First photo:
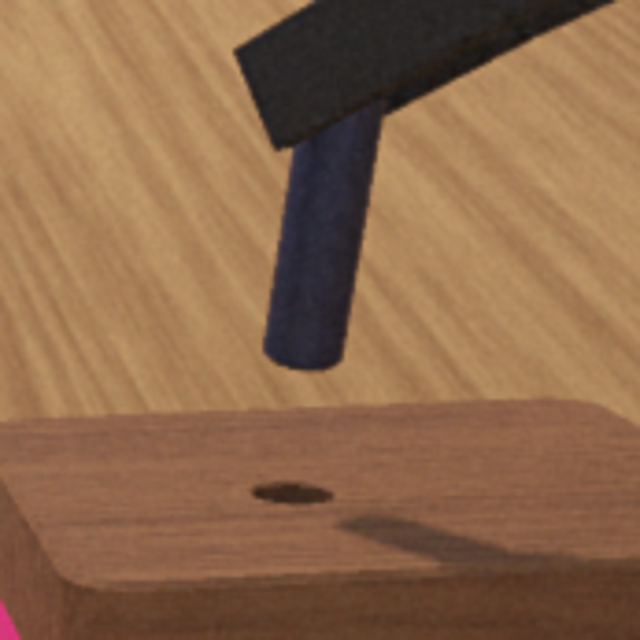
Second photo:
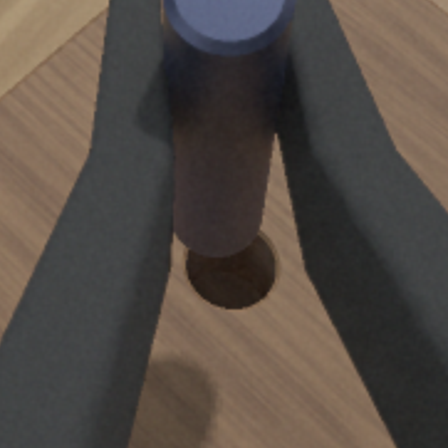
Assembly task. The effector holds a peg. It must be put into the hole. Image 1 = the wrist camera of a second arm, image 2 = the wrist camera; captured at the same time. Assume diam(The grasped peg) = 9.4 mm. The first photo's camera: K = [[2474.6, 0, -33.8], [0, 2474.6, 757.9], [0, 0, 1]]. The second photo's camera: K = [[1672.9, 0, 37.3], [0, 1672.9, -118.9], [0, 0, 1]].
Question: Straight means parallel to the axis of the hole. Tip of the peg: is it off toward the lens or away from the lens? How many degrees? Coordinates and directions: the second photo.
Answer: Away from the lens, 9°
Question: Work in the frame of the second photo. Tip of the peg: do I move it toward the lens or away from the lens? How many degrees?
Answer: Toward the lens, 9°
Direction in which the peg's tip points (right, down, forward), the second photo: [0.08, 0.46, 0.88]
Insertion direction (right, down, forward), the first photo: [0.01, 0.93, 0.37]
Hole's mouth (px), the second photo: [231, 264]
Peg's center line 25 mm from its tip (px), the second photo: [220, 130]
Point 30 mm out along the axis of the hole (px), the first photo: [305, 238]
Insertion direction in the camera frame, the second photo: [0.02, 0.59, 0.80]
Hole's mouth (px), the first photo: [294, 492]
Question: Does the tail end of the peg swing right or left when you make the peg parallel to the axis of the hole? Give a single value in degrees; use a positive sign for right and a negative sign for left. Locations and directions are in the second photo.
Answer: 1
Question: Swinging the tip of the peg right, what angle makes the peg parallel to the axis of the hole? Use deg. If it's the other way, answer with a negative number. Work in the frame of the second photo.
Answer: -1
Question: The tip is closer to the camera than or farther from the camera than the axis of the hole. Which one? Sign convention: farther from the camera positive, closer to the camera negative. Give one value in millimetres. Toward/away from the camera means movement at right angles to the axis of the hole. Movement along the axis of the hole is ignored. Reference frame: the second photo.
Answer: -2.3
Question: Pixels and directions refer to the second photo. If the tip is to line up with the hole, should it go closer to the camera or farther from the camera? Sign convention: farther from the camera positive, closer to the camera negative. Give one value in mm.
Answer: 2.3
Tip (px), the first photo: [301, 359]
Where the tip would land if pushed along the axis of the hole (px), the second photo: [204, 280]
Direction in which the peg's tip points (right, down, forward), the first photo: [-0.09, 0.87, 0.49]
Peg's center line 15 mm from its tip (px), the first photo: [321, 233]
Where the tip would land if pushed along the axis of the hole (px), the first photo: [295, 500]
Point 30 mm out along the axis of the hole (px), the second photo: [255, 133]
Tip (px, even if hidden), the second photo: [215, 212]
